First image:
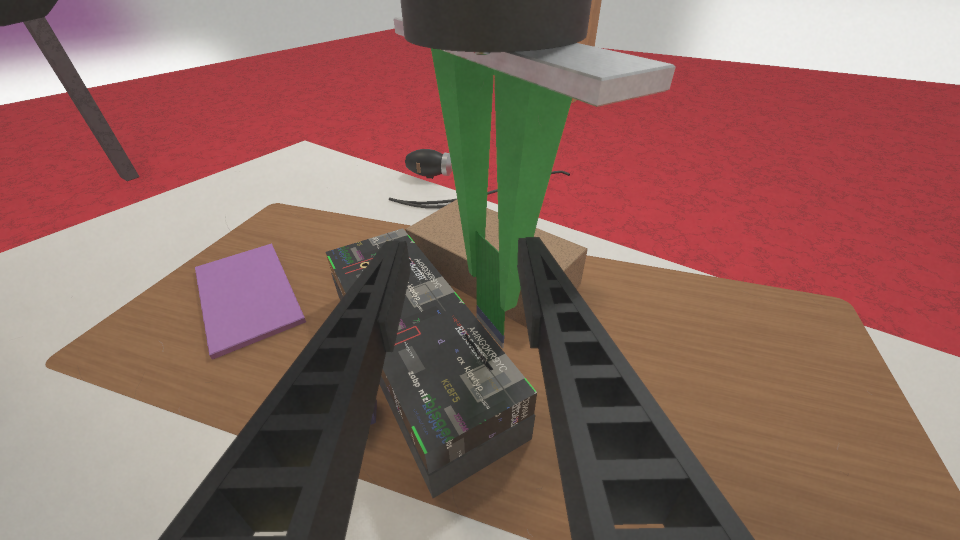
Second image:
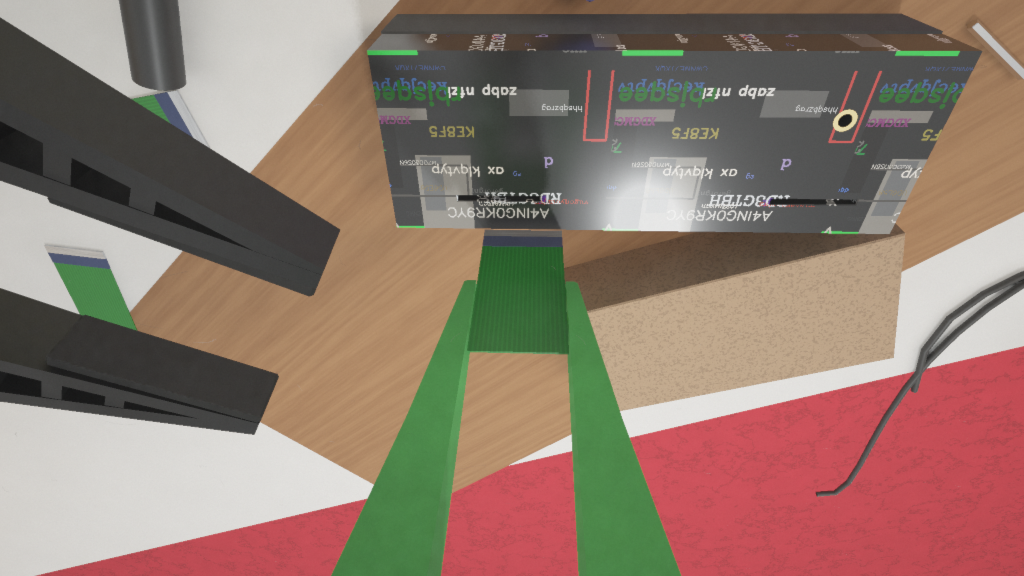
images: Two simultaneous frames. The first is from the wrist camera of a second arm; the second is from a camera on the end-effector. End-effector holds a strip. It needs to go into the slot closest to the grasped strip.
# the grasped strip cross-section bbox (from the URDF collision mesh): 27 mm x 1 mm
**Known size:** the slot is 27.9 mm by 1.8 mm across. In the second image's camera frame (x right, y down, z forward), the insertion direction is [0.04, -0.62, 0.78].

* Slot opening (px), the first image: (477, 351)
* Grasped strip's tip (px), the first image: (489, 332)
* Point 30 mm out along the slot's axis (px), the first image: (476, 311)
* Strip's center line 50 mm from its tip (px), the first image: (490, 260)
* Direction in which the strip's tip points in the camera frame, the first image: [0.02, 0.77, 0.63]
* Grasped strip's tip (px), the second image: (523, 231)
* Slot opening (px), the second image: (498, 198)
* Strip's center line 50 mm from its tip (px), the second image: (518, 328)
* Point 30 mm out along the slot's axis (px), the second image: (492, 249)
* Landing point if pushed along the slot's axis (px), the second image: (523, 231)
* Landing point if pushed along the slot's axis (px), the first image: (489, 332)
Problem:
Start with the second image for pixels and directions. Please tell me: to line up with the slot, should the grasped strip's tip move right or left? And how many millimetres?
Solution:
Left, 9.2 mm
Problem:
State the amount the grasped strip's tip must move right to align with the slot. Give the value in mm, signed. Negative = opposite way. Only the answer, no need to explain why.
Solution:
-9.2
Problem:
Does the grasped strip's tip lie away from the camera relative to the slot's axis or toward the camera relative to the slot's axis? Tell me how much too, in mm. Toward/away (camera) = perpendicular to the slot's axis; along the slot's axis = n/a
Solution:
Away, 12.1 mm
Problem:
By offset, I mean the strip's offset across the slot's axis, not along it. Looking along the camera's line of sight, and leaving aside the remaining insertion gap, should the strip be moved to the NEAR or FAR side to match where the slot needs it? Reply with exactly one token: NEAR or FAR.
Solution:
NEAR
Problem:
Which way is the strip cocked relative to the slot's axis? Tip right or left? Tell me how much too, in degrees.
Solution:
0°
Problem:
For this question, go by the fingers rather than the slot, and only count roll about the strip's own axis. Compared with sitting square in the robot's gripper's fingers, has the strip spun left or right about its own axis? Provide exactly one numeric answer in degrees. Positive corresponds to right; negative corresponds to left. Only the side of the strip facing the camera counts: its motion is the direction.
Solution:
0
